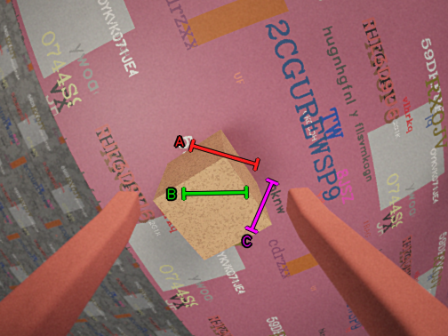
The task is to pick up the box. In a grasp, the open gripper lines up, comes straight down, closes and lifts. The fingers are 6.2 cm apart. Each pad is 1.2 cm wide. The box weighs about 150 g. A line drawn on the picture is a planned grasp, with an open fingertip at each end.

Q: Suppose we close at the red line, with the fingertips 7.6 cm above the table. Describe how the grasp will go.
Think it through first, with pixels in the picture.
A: Open fingertips: (191, 145) and (256, 164)
Way in: clear.
The fingers overlap it by 2.0 cm from their tips.
They meet a corner or a slope.
That's too steep for friction to hold.
Answer: It slips out as the fingers close.
